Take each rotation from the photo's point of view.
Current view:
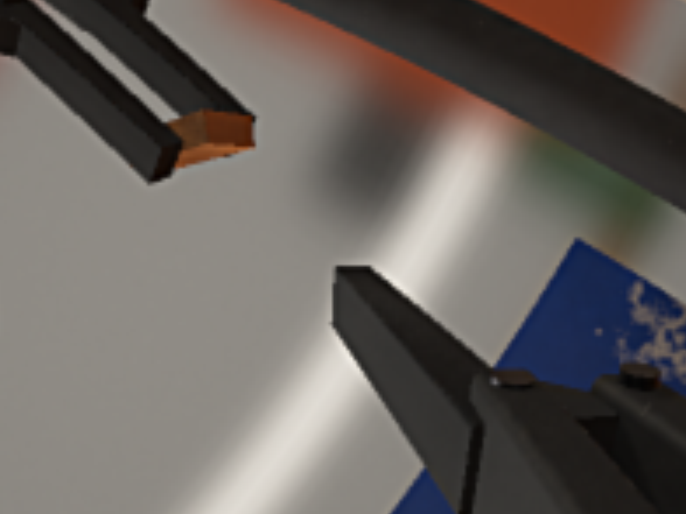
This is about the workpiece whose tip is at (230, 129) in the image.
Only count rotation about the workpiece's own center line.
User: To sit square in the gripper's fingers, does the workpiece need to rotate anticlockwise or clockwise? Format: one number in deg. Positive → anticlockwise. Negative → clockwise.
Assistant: 16

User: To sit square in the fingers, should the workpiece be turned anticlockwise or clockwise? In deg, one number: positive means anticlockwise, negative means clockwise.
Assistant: 16
